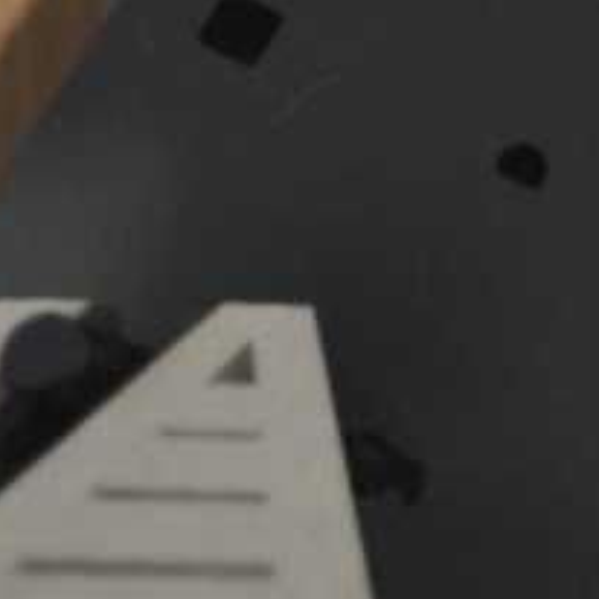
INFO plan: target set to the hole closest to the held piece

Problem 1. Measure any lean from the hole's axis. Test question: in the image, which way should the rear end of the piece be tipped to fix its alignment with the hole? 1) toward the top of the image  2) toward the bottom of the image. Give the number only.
2
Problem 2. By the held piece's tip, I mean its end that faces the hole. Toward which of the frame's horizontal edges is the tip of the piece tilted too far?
Toward the bottom edge
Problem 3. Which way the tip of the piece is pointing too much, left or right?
It points too much to the right.
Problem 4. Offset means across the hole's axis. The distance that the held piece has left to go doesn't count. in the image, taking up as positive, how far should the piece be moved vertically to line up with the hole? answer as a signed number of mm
+1.7 mm
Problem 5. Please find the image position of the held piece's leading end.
(413, 483)
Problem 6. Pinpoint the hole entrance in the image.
(363, 464)
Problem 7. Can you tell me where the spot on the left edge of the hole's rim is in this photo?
(330, 464)
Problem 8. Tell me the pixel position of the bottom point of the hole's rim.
(361, 497)
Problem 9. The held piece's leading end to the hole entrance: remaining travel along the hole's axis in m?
Hard to tell when looking along the axis: about 0.0000 to 0.0150 m. A look from the side would settle it.
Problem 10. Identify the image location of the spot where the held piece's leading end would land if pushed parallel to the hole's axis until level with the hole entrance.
(413, 482)
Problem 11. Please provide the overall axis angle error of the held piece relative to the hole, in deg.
19
